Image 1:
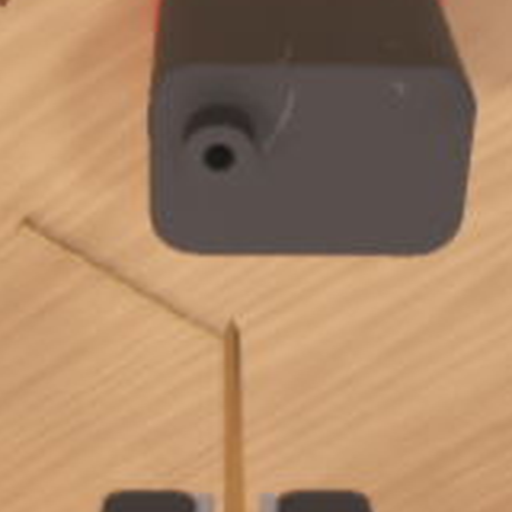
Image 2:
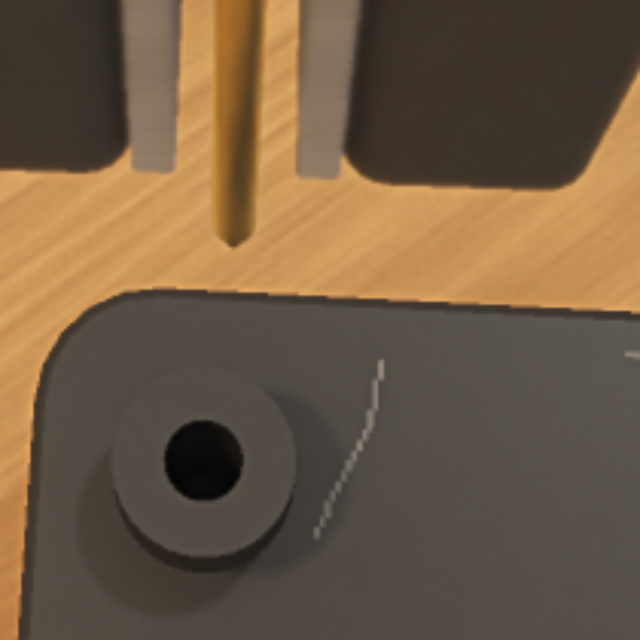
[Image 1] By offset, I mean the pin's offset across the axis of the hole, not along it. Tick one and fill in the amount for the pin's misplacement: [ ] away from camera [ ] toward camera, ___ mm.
Toward camera, 3 mm
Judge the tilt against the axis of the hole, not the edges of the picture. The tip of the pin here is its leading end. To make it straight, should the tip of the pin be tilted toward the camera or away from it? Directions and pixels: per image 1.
The tip should be tilted 6° toward the camera.
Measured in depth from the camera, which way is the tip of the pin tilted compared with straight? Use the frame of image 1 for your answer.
Away from the camera
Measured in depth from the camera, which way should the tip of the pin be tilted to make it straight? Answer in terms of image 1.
Toward the camera
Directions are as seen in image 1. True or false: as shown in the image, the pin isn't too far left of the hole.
True
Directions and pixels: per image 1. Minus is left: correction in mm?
-1 mm
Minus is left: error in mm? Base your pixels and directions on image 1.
1 mm
